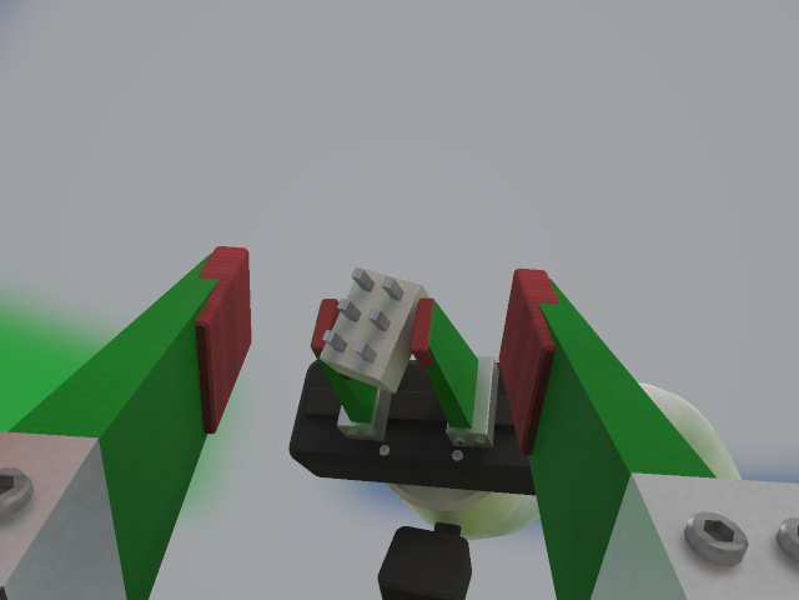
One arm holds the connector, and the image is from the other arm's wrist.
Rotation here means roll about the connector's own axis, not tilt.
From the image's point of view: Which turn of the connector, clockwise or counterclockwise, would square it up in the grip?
Counterclockwise
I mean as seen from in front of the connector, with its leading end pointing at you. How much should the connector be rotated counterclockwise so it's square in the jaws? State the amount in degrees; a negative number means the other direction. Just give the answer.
17
